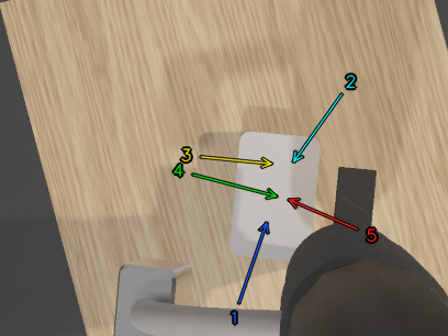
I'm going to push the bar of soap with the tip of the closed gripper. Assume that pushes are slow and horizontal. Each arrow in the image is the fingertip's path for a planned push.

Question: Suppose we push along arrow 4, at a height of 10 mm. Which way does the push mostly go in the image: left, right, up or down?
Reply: right

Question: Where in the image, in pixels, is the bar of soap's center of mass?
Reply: (275, 194)

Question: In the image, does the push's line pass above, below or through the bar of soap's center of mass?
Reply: Through it

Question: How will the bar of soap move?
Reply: It slides along with almost no turn.
